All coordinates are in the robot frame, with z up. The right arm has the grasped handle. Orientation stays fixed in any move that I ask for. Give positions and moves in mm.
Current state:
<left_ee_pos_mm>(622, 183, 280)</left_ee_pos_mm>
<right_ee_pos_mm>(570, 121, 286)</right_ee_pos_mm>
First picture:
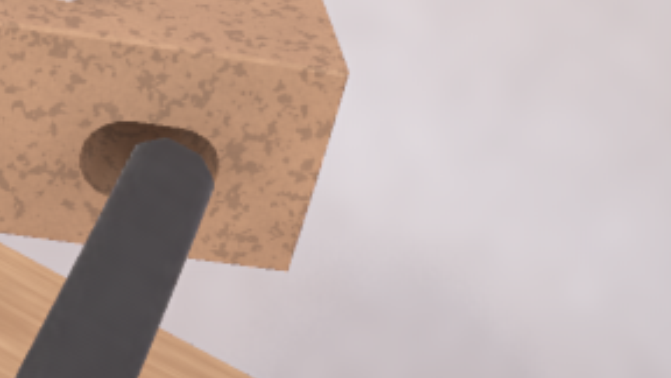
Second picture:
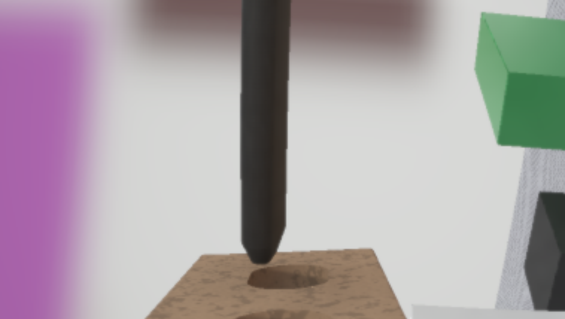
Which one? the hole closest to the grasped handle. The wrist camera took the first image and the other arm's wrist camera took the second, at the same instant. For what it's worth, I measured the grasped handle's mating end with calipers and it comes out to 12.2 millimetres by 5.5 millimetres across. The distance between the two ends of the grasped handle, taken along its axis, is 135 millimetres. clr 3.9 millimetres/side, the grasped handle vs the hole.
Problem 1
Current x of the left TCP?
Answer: 622 mm
